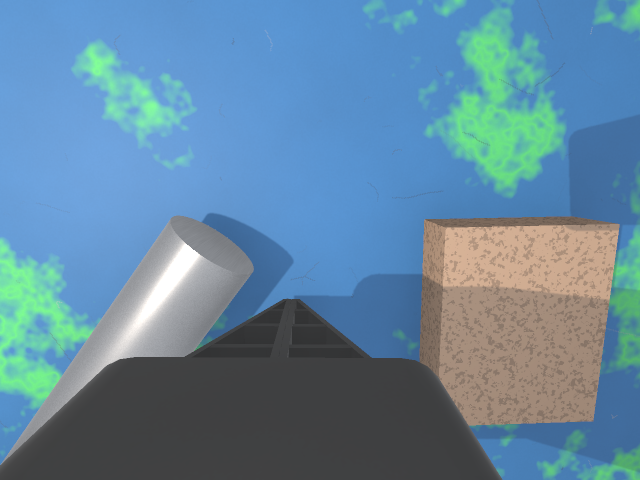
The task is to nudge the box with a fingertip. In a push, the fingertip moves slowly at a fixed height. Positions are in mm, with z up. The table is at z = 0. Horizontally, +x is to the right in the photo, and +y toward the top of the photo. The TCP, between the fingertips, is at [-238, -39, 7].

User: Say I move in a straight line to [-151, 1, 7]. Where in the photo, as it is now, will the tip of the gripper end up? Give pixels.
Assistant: [493, 226]

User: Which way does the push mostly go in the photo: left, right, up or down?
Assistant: right

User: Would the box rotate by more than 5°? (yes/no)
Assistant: yes

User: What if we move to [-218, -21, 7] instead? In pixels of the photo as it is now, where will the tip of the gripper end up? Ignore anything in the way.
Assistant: [337, 276]

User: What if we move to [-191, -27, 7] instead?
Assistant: [397, 288]

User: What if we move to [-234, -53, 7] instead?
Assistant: [301, 345]

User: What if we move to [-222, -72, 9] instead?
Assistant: [327, 387]

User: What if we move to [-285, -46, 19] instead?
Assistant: [174, 345]

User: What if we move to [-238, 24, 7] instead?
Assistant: [289, 171]
